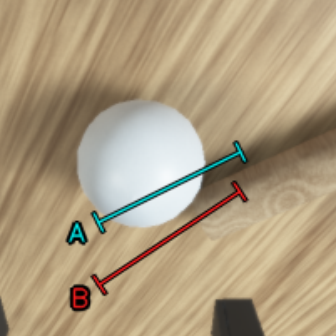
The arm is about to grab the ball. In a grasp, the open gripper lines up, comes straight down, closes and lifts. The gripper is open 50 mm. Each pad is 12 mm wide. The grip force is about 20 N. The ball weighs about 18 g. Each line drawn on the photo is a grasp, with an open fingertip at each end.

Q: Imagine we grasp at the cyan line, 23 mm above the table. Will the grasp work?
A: Yes.
